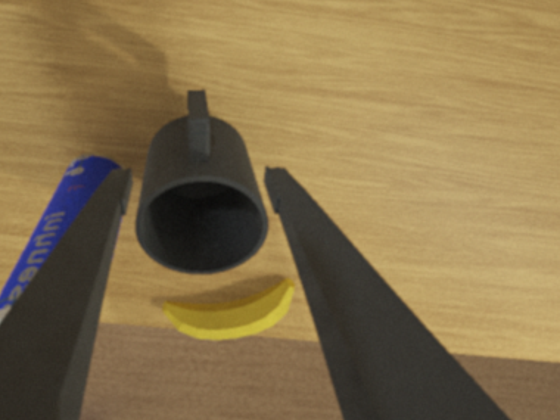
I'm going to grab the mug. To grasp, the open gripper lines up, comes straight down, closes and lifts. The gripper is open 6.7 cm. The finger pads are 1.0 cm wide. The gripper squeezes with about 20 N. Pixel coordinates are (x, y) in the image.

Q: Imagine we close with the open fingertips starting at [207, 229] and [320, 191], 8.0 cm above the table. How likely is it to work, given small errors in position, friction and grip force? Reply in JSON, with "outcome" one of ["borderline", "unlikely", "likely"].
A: {"outcome": "unlikely"}
